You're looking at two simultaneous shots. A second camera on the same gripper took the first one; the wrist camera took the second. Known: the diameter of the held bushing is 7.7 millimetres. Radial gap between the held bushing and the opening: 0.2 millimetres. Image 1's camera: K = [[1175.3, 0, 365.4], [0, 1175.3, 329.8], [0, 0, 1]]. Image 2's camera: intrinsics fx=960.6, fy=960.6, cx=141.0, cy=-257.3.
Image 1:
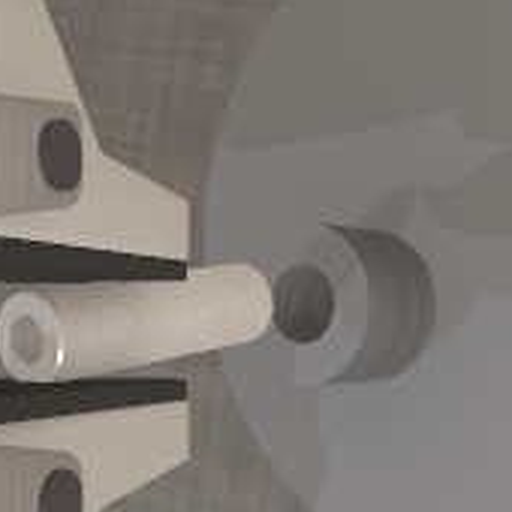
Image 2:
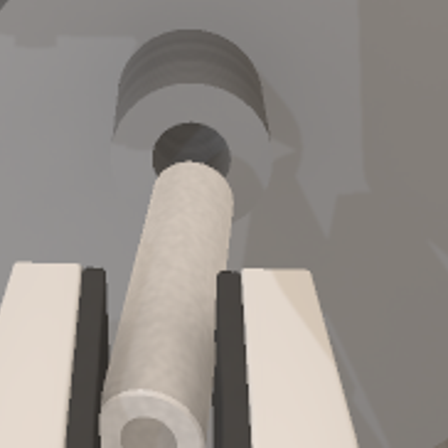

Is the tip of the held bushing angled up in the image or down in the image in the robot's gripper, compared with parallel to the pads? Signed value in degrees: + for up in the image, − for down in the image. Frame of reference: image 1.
7.4
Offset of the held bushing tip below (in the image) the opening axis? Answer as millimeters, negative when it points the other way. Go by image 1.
0
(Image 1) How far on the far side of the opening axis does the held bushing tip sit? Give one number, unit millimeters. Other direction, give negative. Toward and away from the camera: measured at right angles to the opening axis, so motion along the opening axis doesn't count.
1
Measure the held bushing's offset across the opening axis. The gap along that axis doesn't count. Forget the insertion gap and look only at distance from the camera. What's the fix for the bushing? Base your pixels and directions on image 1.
Move it toward the camera.
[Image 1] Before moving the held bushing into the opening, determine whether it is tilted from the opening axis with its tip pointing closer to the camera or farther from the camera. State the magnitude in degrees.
Farther, 1.2°
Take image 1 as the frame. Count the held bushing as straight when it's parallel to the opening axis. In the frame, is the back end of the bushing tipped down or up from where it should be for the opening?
down
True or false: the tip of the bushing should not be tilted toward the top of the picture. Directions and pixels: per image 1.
True
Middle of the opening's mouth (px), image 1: [302, 303]
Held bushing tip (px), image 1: [241, 302]
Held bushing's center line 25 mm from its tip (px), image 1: [41, 337]
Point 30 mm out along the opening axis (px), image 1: [77, 297]
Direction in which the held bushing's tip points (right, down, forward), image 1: [0.55, -0.13, 0.83]
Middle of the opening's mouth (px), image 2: [191, 159]
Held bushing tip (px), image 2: [192, 198]
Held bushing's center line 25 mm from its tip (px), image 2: [151, 423]
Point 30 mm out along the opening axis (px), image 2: [197, 396]
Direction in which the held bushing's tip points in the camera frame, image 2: [0.17, -0.16, 0.97]
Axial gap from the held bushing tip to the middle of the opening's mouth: 8 mm
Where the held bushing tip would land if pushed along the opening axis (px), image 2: [191, 149]
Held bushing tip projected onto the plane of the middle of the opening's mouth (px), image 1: [293, 304]
